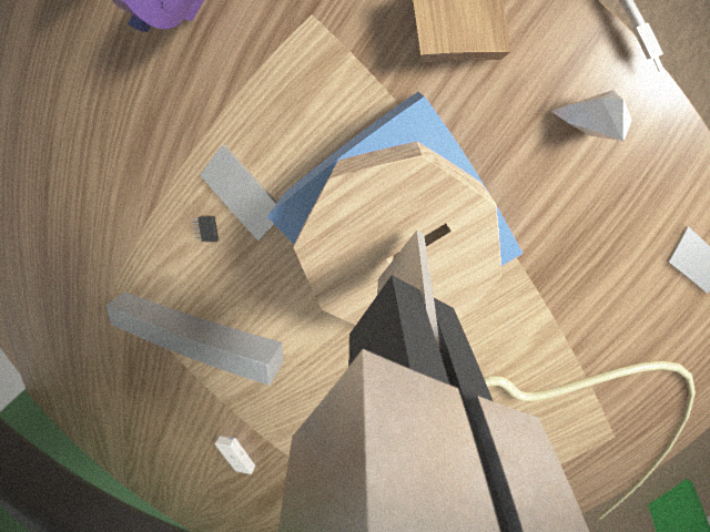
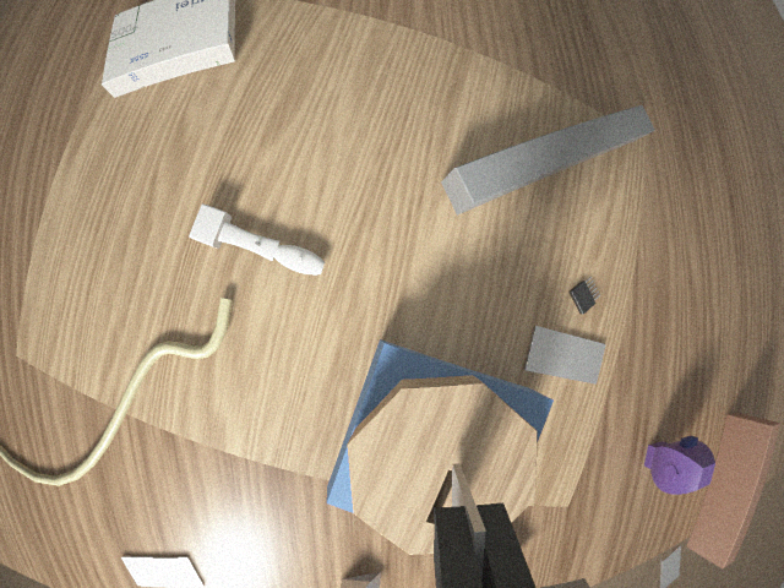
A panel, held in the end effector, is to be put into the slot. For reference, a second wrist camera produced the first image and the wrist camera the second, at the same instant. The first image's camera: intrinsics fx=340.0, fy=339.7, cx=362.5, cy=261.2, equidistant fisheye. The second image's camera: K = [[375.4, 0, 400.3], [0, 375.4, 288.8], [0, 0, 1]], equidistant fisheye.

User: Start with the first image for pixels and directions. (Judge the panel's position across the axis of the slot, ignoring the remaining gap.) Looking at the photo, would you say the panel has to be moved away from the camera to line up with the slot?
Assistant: No
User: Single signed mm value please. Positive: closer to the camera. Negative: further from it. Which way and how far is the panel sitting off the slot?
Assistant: -0.9
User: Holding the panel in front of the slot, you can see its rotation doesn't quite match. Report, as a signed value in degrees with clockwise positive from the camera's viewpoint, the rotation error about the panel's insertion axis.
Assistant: -21.0 degrees
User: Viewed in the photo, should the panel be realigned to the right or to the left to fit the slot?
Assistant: Right
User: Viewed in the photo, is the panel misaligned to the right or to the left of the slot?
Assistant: Left
